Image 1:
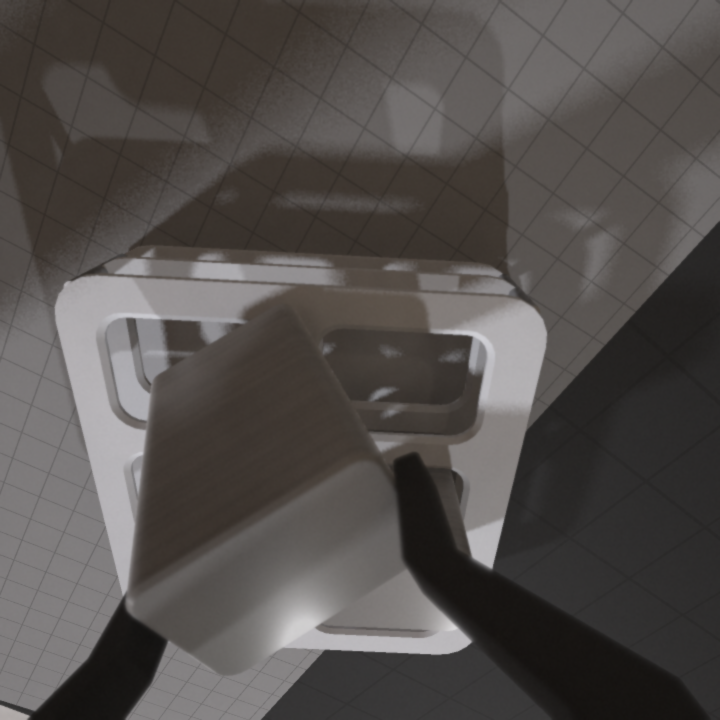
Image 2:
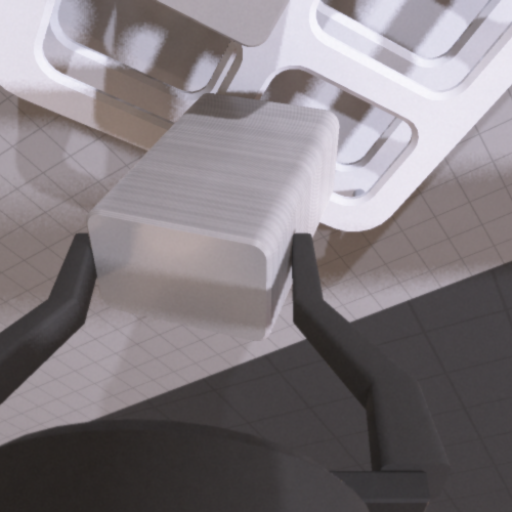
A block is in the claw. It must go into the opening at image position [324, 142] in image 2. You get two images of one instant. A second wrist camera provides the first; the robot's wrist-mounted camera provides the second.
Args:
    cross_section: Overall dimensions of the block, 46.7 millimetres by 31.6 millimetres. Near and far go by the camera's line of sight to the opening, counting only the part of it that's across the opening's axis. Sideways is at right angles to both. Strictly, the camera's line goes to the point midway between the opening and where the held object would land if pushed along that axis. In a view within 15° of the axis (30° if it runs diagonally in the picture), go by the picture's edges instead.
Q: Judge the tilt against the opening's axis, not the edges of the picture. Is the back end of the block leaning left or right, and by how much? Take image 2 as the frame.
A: Left, 16°
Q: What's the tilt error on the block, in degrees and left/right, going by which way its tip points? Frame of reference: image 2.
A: 16° right
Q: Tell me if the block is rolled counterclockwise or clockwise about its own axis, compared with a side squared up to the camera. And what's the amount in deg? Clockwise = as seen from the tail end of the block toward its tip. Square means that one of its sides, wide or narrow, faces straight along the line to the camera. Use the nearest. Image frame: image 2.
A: 29° counterclockwise
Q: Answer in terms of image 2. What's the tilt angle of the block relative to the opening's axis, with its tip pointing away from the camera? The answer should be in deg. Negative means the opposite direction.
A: 10
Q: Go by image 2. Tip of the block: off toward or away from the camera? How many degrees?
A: Away, 10°
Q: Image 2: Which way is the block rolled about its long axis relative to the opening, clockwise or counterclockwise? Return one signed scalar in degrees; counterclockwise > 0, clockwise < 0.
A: 29
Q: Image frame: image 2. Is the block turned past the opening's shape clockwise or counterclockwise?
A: counterclockwise
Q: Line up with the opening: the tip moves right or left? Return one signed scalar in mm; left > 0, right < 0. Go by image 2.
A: -19.2
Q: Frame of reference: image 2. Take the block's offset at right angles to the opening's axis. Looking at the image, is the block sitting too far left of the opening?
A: Yes
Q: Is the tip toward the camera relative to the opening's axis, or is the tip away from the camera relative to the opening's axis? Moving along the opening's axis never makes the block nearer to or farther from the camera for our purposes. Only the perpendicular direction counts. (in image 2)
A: Toward
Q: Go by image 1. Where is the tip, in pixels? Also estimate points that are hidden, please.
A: [246, 378]
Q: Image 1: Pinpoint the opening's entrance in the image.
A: [192, 377]
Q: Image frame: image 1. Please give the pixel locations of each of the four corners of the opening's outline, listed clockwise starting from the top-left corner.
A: [97, 317], [274, 326], [277, 431], [119, 423]
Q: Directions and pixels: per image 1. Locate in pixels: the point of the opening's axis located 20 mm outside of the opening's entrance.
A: [169, 411]
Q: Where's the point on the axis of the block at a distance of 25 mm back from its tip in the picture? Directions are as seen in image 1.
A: [257, 424]
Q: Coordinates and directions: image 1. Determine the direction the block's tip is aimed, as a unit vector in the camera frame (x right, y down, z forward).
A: [-0.31, -0.43, 0.85]
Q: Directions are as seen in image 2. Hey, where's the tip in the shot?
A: [267, 145]
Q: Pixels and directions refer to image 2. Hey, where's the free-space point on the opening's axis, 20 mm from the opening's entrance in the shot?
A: [327, 179]
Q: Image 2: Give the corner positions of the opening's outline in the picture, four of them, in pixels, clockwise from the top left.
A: [283, 62], [422, 132], [358, 207], [229, 151]
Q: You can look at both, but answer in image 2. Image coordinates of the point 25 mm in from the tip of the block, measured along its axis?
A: [242, 183]
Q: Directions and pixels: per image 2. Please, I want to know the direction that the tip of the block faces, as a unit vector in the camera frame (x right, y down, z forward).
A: [0.29, -0.59, 0.75]
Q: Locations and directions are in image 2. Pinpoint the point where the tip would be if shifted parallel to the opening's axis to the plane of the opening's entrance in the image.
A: [267, 130]
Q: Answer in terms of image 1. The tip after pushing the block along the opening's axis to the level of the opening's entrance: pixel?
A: [252, 366]
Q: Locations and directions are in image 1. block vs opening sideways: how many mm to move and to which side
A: 14.1 mm, left
